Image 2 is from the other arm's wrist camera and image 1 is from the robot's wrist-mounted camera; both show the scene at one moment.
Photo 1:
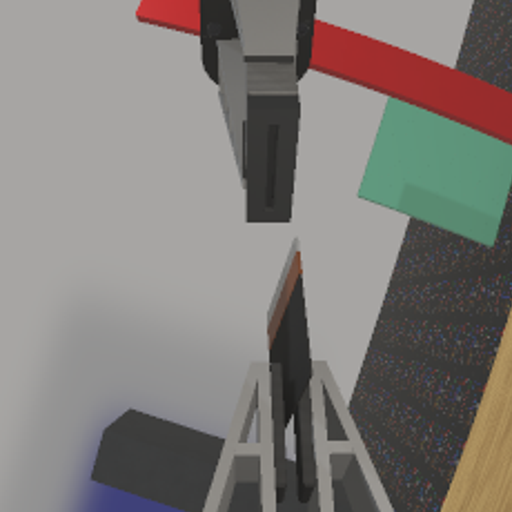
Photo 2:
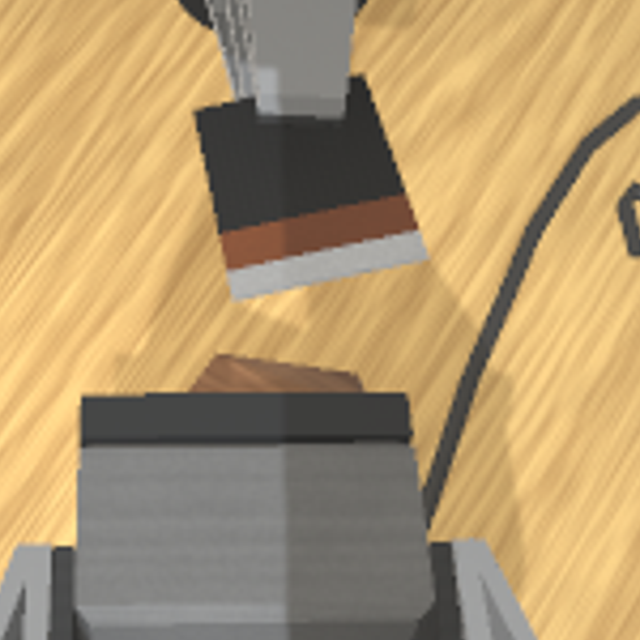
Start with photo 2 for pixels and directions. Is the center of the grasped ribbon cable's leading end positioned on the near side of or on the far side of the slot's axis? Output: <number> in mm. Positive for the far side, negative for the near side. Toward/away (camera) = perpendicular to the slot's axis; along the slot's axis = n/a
3.2
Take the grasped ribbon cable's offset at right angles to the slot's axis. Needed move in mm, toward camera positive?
3.2 mm
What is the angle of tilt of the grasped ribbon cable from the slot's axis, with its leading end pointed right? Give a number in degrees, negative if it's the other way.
7
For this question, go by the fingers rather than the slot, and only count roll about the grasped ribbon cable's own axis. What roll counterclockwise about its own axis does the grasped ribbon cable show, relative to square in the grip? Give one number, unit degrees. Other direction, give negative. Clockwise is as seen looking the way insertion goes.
-12
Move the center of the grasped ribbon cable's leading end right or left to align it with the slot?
left
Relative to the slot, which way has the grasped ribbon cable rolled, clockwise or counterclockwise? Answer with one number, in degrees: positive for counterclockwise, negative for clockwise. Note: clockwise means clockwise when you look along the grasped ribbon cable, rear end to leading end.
-12
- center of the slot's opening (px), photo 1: [271, 169]
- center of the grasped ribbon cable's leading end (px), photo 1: [281, 278]
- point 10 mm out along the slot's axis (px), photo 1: [273, 202]
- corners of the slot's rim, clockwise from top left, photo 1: [269, 126], [277, 126], [272, 208], [265, 209]
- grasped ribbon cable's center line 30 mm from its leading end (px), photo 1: [291, 400]
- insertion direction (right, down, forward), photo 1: [-0.04, -0.86, 0.51]
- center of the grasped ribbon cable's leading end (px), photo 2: [331, 278]
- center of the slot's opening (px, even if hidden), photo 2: [242, 422]
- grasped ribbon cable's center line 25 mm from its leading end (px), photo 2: [289, 131]
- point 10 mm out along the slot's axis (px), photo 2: [238, 344]
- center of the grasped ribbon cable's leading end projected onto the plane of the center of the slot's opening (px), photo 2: [348, 431]
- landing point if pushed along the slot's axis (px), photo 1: [277, 206]
